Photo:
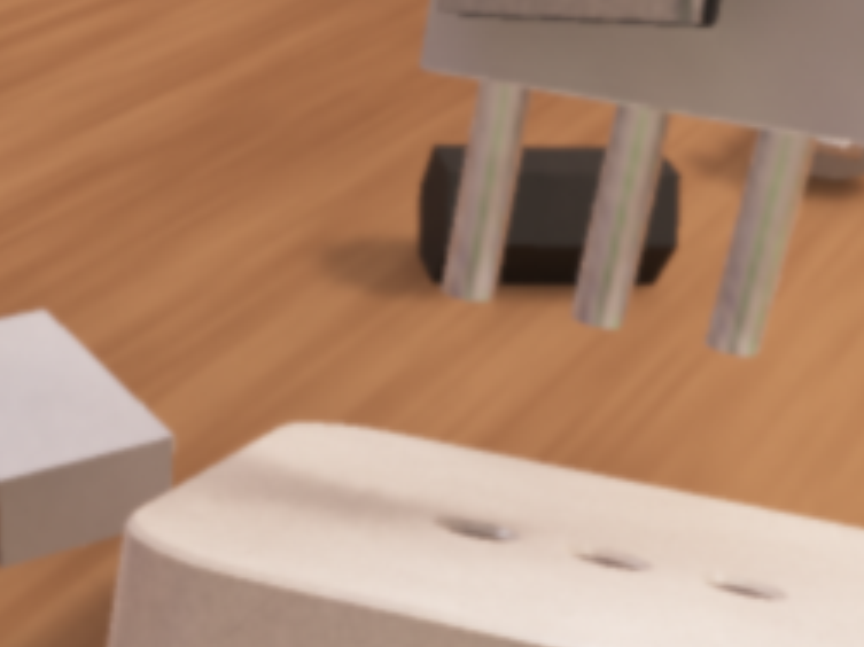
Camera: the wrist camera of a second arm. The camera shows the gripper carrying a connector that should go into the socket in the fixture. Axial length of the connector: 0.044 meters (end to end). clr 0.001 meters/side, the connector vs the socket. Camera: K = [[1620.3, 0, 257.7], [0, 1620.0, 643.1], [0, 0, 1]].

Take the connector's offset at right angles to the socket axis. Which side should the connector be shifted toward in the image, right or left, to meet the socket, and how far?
Right, 5.7 mm

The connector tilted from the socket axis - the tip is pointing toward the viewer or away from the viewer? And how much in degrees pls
away, 11°

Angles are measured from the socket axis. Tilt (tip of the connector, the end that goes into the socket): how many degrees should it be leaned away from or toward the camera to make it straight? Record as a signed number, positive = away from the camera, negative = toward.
-11°

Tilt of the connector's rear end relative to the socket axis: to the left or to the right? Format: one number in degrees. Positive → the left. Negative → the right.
0

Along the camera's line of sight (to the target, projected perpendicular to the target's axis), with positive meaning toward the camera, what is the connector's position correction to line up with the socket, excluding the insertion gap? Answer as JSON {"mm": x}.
{"mm": 5.0}

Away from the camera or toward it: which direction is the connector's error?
Away from the camera.

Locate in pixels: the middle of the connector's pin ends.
[597, 320]

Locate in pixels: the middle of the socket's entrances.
[607, 557]

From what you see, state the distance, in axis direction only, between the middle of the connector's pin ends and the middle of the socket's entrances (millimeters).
20.0 mm

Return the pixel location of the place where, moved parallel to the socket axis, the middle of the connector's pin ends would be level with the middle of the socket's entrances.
[548, 534]
